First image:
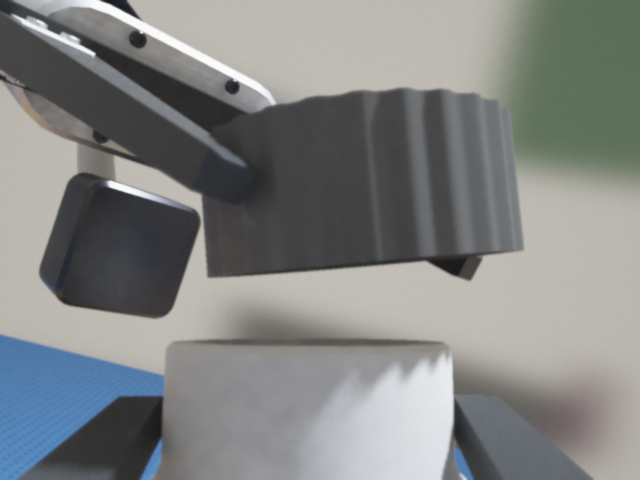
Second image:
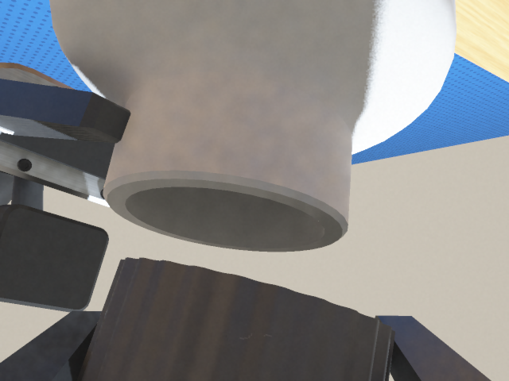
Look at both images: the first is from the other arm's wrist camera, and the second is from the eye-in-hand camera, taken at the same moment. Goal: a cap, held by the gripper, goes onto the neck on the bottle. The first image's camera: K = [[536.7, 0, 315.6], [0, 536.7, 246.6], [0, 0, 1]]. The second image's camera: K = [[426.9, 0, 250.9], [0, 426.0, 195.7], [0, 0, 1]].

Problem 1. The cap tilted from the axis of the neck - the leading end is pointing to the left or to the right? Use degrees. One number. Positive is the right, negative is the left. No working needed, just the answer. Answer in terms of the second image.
7
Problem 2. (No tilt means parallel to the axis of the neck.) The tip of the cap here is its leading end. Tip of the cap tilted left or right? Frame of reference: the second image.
Right
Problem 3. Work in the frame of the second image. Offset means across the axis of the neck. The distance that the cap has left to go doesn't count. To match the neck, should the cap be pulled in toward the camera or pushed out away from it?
Pulled in
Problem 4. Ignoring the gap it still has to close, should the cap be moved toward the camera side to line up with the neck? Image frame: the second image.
Yes
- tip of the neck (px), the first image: (308, 341)
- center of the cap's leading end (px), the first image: (362, 265)
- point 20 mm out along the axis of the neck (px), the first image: (309, 233)
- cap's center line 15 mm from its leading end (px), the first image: (355, 186)
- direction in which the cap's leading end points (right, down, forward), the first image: [0.09, 0.99, -0.06]
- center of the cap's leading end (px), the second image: (253, 300)
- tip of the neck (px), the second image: (225, 223)
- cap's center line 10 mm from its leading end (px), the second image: (241, 348)
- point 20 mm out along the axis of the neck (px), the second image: (210, 321)
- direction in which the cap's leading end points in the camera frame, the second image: [0.25, -0.91, 0.33]
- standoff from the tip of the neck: 14.2 mm
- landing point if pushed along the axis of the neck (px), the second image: (261, 235)
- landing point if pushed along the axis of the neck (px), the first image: (363, 341)
